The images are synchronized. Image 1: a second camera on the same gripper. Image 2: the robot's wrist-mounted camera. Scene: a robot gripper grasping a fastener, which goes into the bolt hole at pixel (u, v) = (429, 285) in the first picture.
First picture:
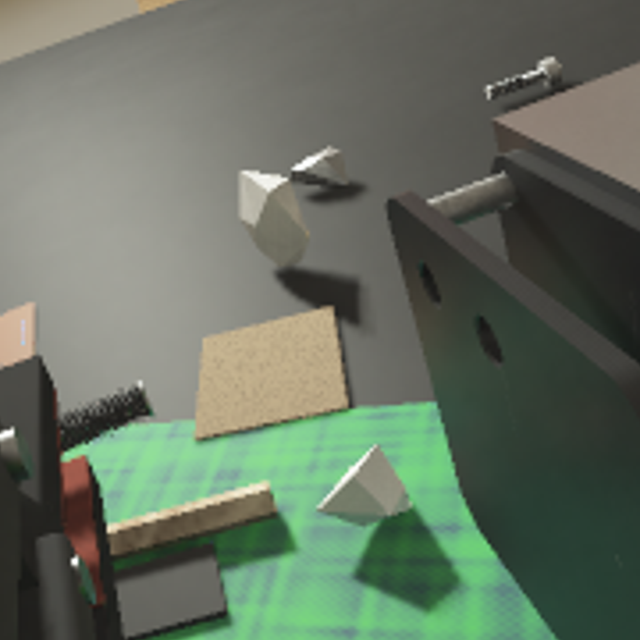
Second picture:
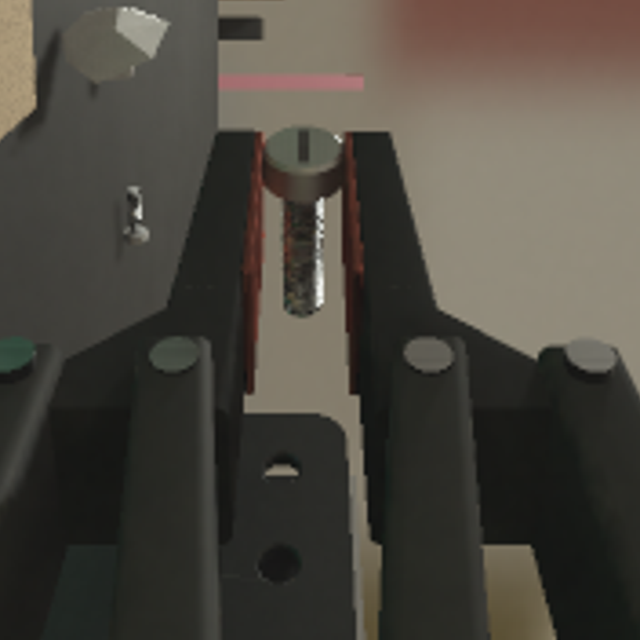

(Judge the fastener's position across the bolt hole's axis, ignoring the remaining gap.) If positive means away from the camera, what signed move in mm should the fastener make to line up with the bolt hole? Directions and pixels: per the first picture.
+9.9 mm
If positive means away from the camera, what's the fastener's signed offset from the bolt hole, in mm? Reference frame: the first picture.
-9.9 mm
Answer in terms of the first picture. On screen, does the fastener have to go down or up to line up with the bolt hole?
Up
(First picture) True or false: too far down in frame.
True
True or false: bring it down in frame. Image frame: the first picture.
False
